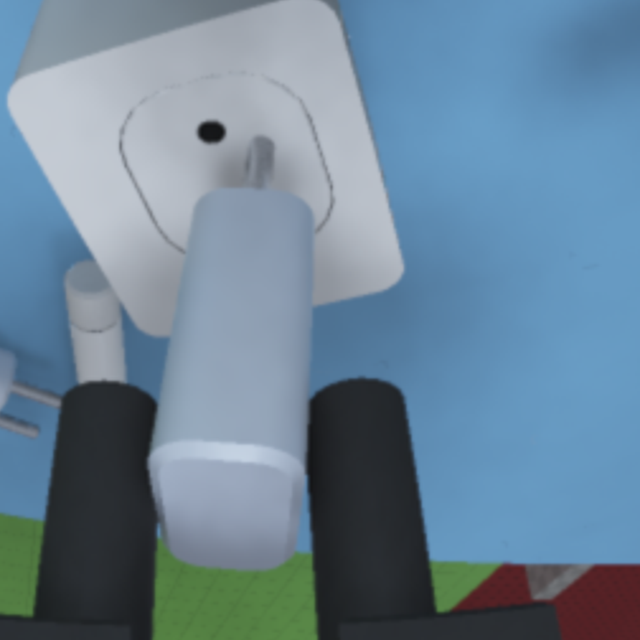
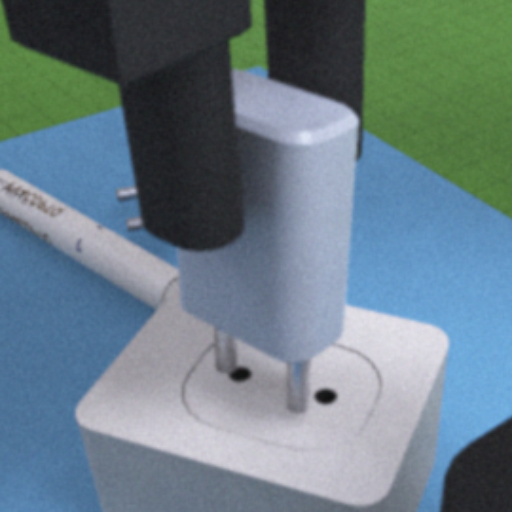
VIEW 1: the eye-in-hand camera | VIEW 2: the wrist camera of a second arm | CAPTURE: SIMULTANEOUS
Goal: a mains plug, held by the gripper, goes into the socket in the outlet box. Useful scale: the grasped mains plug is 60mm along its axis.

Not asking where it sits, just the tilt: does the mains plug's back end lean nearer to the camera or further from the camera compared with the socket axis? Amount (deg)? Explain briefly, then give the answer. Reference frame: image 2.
If it were straight, the mains plug would be seen about 46° from end-on
It's seen about 51° from end-on
Its back end leans 51 - 46 = 5° further from the camera, so its leading end points nearer to the camera
Answer: Further, 5°
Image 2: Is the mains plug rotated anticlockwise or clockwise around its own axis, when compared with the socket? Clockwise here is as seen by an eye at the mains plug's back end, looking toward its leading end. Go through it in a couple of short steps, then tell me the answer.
Across its leading end, its midline runs from (218, 364) to (306, 412)
Matched to the socket, that would run from (208, 373) to (315, 403)
So it's rolled about 17° clockwise
Answer: Clockwise
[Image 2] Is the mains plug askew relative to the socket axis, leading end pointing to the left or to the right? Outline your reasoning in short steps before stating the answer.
Leading end at (261, 388)
50 mm back along its center line: (261, 155)
If it were straight, that would be at (244, 167)
The difference has a component of 17.6 px to the right
At about 6.1 px/mm, that's 17.6 / 6.1 = 2.9 mm
Its back end leans asin(2.9 / 50) = 3° that way, so its leading end points to the left
Answer: Left
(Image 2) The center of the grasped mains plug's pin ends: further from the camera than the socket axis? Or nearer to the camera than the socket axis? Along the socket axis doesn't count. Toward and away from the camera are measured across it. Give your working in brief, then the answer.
Image 2: leading end at (261, 388), socket at (282, 385)
Image 1: leading end at (260, 190), socket at (229, 175)
Let g be the gap along the axis, d the offset away from image 2's camera, and s the offset to the right in image 2
s ≈ -4.3 mm
In image 2 it looks -0.4 mm out along the axis: 0.72 g + 0.69 d + 0.01 s = -0.4
In image 1 it looks 5.1 mm across the axis (right is positive): -0.73 d - 0.69 s = 5.1
Solving: g = 2.3 mm, d = -2.9 mm
Answer: Nearer
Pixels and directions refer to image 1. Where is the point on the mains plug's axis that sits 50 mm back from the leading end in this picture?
(233, 452)
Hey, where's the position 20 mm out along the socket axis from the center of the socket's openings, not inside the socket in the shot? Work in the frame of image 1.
(230, 261)
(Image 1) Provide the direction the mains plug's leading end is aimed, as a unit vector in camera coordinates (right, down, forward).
[0.09, -0.68, 0.73]
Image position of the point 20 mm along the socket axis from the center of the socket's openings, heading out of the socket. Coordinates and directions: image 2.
(278, 309)
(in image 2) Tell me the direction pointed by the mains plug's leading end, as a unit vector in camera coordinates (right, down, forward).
[-0.07, 0.81, 0.59]
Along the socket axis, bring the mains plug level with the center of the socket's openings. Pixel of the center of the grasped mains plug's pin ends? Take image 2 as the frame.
(261, 396)
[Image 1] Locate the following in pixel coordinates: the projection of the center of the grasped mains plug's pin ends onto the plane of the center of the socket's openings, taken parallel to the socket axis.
(260, 180)
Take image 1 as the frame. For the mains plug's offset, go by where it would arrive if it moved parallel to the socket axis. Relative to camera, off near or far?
Far
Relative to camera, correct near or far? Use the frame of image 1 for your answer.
Near
